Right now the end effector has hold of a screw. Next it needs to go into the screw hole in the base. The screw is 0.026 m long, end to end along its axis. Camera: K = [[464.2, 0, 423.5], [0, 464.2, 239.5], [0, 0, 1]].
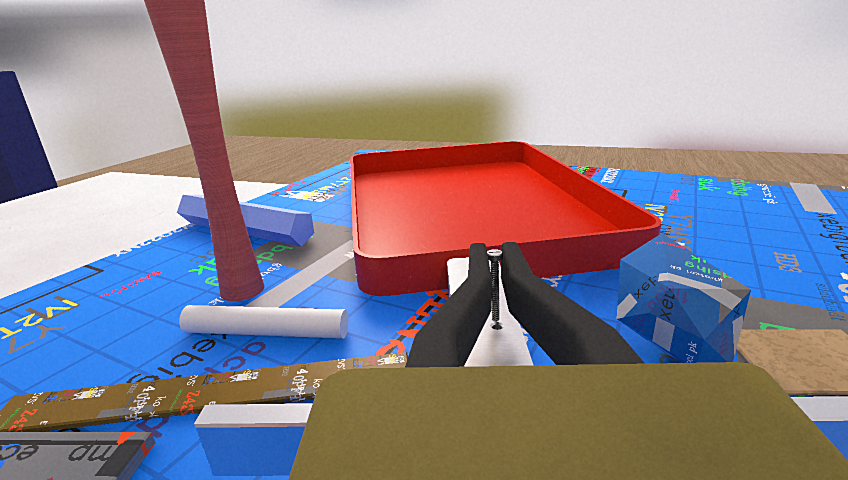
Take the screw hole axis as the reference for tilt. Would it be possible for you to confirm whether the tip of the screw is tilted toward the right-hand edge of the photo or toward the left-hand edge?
It is tilted toward the right-hand edge.
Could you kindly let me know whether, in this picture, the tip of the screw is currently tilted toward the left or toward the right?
The tip is tilted toward the right.
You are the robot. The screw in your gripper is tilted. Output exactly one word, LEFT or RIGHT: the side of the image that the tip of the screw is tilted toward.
RIGHT
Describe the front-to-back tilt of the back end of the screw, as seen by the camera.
Leaning away from the camera
